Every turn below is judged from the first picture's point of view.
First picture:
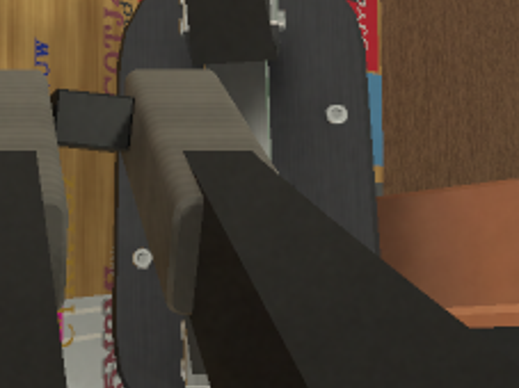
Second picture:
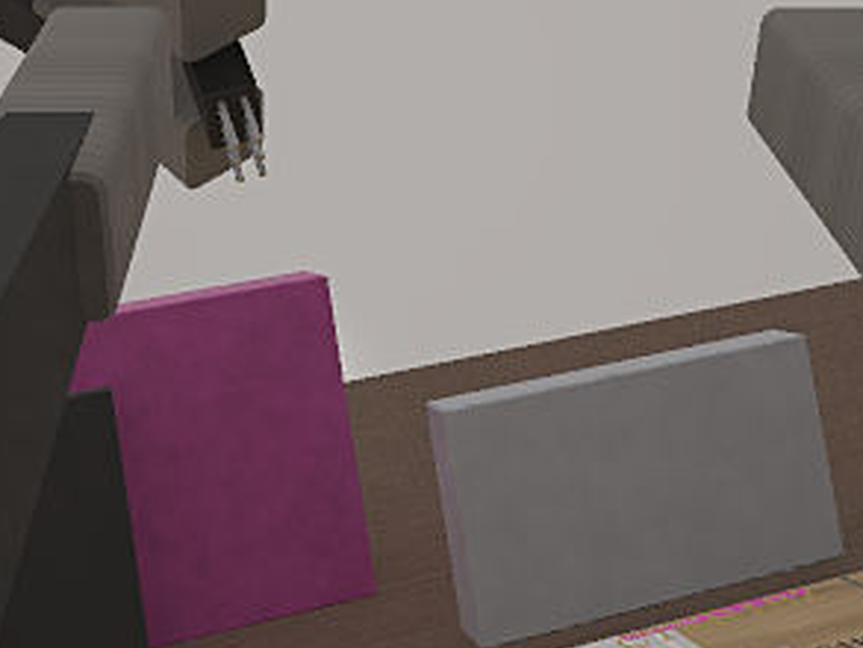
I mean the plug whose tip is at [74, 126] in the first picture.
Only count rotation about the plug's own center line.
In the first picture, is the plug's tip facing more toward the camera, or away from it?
away
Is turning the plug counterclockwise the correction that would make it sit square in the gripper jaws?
yes
